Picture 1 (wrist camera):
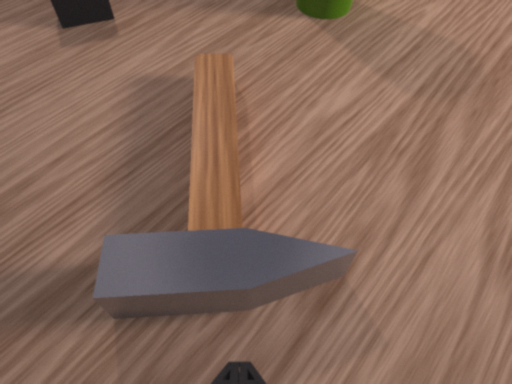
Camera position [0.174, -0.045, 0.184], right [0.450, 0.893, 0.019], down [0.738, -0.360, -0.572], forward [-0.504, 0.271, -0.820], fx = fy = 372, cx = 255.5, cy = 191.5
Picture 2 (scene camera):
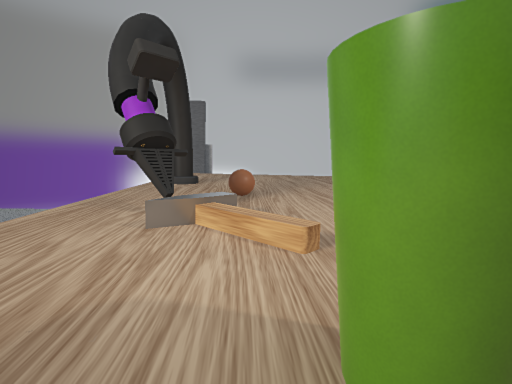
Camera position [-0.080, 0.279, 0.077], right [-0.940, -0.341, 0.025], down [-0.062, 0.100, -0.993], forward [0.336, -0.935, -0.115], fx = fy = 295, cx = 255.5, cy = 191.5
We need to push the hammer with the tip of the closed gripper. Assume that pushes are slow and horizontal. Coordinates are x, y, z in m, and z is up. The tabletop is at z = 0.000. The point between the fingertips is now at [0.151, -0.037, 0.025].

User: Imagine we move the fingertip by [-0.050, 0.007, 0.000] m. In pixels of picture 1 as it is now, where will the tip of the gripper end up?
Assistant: [205, 261]

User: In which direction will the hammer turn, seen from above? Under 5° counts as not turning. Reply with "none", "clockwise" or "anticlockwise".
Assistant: none
